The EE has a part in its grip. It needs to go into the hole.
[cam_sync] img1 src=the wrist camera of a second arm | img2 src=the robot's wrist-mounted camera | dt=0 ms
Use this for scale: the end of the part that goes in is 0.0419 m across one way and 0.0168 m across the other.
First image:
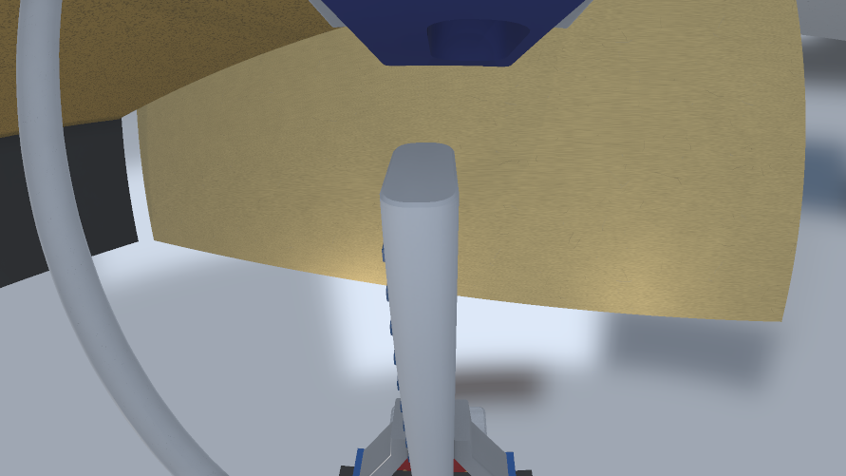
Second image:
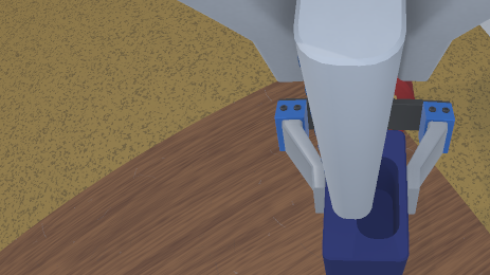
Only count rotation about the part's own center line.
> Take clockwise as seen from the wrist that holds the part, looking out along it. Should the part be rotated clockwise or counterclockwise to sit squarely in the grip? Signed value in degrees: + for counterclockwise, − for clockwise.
2
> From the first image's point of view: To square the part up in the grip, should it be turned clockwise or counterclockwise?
Clockwise
